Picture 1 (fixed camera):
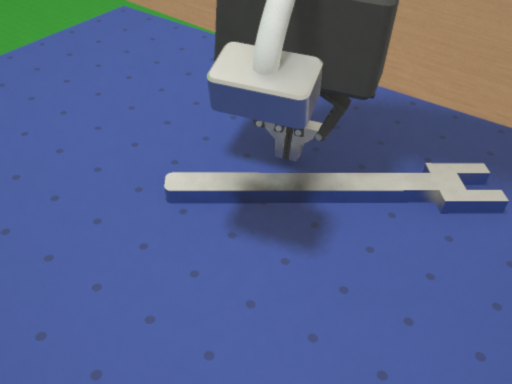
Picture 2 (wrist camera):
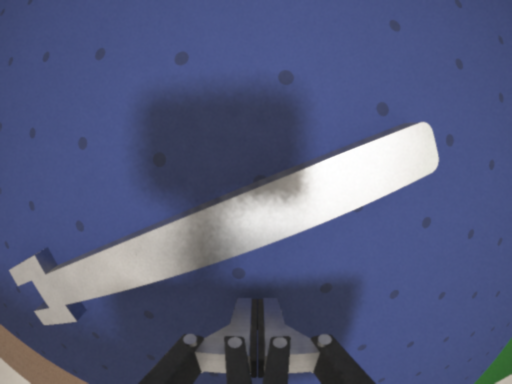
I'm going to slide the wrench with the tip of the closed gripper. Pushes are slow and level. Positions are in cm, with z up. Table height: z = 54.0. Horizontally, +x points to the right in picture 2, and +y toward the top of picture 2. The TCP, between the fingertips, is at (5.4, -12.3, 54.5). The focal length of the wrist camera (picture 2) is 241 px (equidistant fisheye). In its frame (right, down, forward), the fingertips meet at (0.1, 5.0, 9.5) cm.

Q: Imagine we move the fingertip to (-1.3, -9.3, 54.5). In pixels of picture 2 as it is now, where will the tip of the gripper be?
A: (102, 241)

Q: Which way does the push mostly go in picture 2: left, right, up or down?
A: left

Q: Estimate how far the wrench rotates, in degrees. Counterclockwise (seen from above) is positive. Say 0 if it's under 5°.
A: 0

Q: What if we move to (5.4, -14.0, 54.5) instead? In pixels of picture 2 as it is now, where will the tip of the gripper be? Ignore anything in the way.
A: (257, 336)
